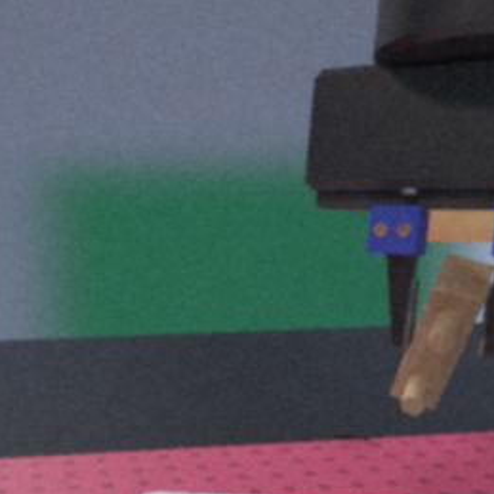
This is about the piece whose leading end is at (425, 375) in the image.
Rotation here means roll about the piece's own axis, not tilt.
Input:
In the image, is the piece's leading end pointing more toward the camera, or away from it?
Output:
Toward
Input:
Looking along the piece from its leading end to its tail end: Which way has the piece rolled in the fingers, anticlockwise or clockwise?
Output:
Clockwise
